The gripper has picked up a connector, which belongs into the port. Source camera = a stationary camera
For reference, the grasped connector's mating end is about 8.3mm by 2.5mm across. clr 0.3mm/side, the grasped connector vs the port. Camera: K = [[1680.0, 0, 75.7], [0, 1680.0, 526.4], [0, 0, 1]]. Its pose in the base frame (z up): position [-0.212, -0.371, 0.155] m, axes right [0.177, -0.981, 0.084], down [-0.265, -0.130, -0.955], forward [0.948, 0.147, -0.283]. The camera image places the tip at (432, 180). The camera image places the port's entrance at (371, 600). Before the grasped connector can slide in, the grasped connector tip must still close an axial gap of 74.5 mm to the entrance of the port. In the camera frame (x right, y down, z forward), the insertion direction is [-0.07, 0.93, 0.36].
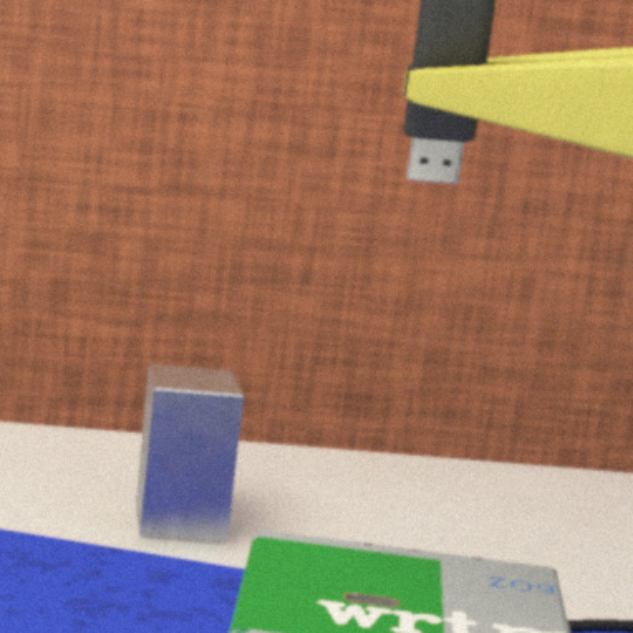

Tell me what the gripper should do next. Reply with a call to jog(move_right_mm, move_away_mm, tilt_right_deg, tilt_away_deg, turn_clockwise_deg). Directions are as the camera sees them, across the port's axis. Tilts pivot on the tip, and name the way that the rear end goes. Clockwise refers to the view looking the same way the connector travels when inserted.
jog(0.0, 1.6, 0, 5, 2)
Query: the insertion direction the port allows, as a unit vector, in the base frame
[0.08, 0.00, -1.00]
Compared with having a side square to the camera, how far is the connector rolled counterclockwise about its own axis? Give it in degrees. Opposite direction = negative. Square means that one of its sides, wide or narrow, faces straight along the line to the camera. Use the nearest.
+4
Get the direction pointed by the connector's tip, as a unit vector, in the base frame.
[0.16, 0.00, -0.99]
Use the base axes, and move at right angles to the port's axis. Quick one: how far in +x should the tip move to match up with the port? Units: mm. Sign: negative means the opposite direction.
+2
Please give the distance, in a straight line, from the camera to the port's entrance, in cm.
30.4 cm
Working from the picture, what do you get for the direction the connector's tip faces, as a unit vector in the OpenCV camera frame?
[-0.05, 0.90, 0.43]
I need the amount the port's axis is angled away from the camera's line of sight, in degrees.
67 deg
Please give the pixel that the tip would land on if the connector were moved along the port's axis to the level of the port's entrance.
(370, 603)
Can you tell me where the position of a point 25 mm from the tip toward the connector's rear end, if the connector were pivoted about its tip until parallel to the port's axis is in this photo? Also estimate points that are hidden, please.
(455, 19)
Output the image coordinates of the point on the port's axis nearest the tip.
(432, 179)
